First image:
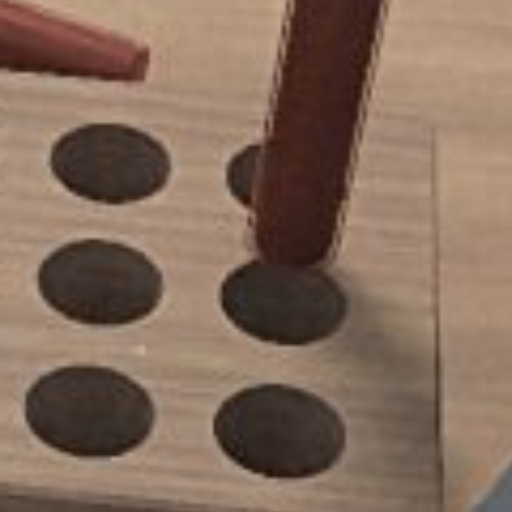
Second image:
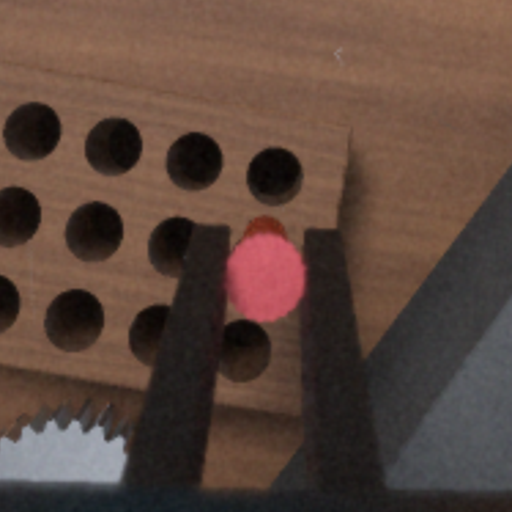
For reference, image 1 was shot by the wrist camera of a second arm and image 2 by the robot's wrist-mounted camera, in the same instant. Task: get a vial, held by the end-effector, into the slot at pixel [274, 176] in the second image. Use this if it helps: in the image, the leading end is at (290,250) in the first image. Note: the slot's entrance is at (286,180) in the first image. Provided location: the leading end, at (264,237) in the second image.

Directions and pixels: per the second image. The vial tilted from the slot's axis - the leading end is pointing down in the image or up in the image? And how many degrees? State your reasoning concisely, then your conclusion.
Leading end at (264,237)
50 mm back along its center line: (264,256)
If it were straight, that would be at (264,265)
The difference has a component of 9.0 px up in the image
At about 5.76 px/mm, that's 9.0 / 5.76 = 1.6 mm
Its rear end leans asin(1.6 / 50) = 2° that way, so its leading end points down in the image
Answer: Down, 2 degrees
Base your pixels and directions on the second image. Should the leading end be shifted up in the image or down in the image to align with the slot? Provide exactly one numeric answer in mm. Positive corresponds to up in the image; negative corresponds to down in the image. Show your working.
Leading end at (264,237), slot at (274,176)
Gap along the axis ≈ 2.1 mm
Pushed straight in, it lands at (264,236)
Its miss has a component of 59.9 px down in the image
Scale that way ≈ 4.53 px/mm
Offset = 59.9 / 4.53 = 13.2 mm
Answer: +13.2
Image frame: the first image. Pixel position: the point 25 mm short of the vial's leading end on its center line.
(327,57)
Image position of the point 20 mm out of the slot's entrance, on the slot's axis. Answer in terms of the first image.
(315,34)
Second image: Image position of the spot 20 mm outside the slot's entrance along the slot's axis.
(275,181)
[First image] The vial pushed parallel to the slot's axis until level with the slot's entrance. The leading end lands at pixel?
(287,264)
